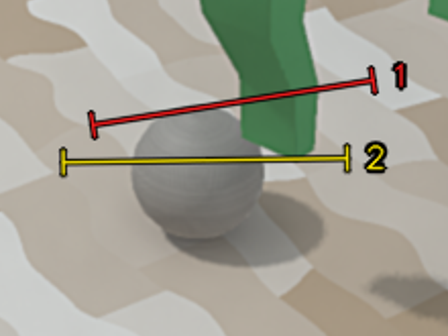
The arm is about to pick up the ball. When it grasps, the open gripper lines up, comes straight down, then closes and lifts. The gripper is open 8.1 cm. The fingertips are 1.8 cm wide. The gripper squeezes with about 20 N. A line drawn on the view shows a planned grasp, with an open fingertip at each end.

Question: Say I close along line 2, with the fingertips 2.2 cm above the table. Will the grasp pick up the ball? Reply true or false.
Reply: true
